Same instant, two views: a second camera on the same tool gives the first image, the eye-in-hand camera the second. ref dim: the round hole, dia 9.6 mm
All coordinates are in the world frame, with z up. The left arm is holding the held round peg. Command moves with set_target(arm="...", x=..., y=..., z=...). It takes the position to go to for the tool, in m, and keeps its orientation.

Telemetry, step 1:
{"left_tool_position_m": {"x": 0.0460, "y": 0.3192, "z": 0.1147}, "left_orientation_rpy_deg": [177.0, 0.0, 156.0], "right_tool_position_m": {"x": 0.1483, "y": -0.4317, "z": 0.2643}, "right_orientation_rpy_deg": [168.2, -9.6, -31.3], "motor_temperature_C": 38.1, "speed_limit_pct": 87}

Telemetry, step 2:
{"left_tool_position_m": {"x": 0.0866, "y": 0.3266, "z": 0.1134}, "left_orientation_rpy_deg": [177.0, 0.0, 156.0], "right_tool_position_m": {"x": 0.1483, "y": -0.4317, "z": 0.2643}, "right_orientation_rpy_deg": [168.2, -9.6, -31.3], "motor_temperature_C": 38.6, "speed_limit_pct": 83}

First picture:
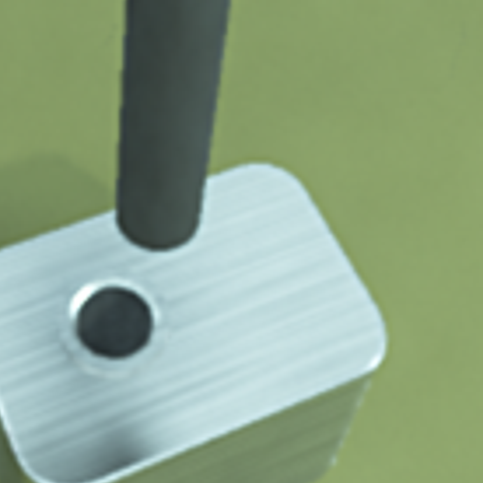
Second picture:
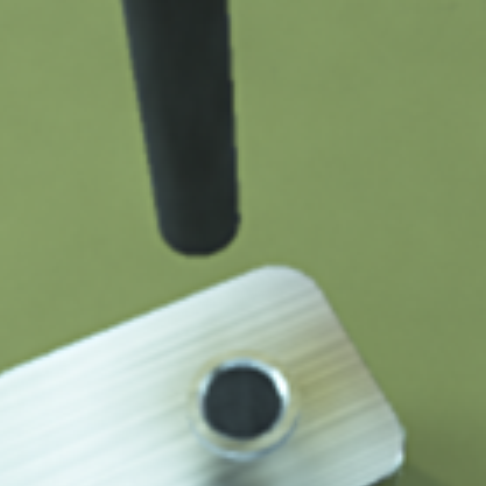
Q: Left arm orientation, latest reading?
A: [177.0, 0.0, 156.0]

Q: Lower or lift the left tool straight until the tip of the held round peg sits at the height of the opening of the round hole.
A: set_target(arm="left", x=0.0866, y=0.3266, z=0.0829)

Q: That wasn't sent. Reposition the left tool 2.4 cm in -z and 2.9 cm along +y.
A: set_target(arm="left", x=0.0866, y=0.3556, z=0.0894)

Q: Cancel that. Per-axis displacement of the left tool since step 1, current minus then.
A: {"x": 0.0406, "y": 0.0074, "z": -0.0013}
